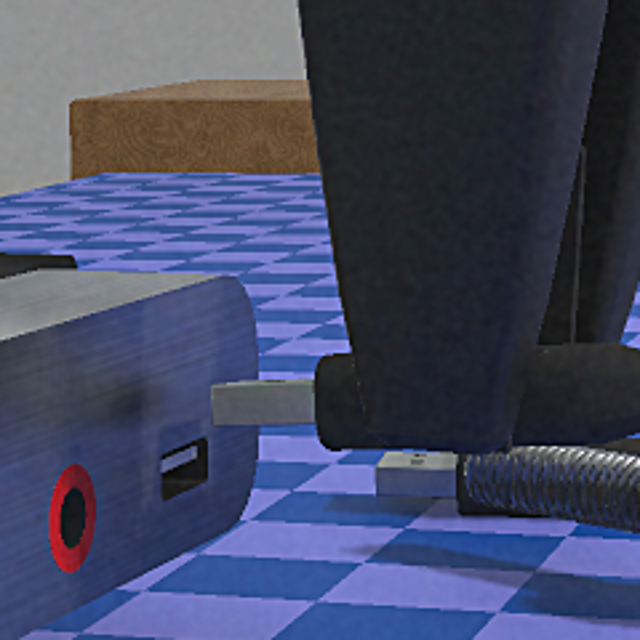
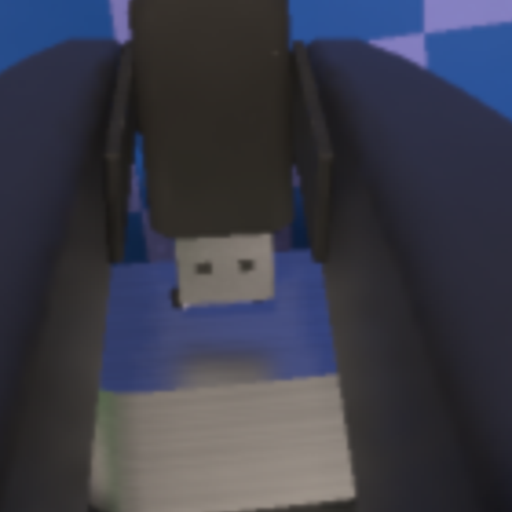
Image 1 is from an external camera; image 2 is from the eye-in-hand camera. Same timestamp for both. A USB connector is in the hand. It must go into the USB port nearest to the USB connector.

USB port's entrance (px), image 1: (185, 468)
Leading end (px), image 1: (230, 403)
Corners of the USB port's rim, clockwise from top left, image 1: (161, 454), (207, 435), (208, 481), (161, 502)
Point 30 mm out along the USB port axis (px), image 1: (454, 484)
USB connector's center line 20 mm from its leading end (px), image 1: (412, 398)
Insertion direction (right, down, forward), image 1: [-0.92, -0.02, 0.40]
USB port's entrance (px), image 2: (217, 294)
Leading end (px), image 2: (227, 291)
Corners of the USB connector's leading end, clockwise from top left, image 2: (180, 282), (272, 277), (275, 299), (179, 305)
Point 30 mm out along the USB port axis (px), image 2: (213, 93)
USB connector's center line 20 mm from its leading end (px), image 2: (218, 159)
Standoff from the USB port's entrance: 6 mm
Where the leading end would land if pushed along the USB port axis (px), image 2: (227, 325)
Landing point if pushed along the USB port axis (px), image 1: (182, 401)

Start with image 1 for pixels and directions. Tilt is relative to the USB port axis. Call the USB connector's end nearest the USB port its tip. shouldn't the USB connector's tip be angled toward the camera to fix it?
no

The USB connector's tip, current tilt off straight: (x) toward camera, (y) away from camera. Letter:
x

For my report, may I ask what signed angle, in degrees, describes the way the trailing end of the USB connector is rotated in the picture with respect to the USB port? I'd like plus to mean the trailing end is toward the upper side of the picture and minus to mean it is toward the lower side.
+4.3°

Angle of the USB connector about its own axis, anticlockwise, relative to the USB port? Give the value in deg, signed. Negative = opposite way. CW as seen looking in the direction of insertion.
-6.4

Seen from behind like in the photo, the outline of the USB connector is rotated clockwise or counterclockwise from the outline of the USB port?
clockwise

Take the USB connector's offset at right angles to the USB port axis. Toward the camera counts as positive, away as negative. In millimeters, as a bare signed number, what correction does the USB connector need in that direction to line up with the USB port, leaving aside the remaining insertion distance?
-2

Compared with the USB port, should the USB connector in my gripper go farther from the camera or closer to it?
It should go farther from the camera.

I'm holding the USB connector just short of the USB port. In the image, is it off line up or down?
up

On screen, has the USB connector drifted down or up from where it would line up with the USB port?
Up

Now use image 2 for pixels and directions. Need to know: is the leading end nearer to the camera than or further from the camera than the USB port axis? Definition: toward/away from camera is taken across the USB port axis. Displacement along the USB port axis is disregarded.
Nearer
